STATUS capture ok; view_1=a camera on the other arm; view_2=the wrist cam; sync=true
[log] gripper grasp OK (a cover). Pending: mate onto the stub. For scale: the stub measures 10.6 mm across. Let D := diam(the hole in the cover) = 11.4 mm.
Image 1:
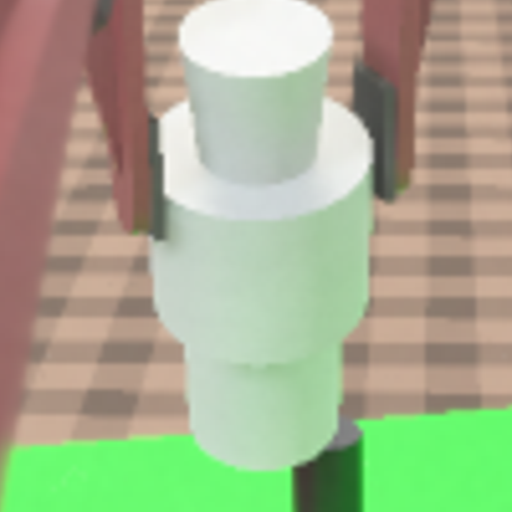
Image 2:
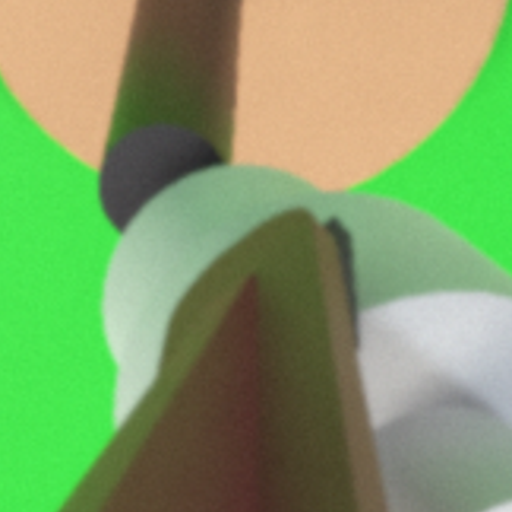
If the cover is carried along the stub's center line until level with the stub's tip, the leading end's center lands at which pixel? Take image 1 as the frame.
[265, 443]

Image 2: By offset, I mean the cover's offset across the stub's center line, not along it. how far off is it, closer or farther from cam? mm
farther, 6.9 mm

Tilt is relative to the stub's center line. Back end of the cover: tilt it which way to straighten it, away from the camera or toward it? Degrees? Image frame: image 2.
Away from the camera, 8°

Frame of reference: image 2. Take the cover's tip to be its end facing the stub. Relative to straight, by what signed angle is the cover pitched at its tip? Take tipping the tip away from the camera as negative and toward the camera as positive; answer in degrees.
-8°

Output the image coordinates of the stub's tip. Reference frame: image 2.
[164, 188]

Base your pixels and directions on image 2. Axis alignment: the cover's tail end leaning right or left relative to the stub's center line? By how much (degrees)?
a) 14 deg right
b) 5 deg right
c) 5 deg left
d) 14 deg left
a

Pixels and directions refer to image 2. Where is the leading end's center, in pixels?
[237, 298]

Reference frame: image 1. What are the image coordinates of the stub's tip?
[326, 431]

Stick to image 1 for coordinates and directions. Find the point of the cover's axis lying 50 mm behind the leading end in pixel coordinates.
[257, 136]

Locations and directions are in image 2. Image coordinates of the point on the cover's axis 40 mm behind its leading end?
[392, 481]

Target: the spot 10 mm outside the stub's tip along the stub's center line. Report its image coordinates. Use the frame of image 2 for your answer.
[157, 236]

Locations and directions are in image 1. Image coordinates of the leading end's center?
[264, 417]

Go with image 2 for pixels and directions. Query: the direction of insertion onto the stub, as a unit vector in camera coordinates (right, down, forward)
[0.00, -0.47, 0.88]

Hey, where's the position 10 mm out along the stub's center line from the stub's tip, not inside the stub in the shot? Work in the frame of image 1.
[325, 371]

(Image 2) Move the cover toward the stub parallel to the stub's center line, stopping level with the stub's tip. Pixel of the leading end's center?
[238, 277]

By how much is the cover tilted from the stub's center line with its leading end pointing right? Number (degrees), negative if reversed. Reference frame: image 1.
-1

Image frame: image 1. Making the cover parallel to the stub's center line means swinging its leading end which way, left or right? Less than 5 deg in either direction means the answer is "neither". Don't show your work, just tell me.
neither
